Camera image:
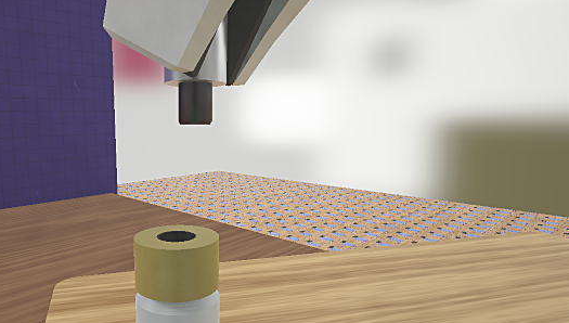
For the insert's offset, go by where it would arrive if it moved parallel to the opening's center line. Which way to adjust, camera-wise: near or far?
Near.
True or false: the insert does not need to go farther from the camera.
True
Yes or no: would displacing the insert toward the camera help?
Yes
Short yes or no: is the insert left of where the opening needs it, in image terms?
No
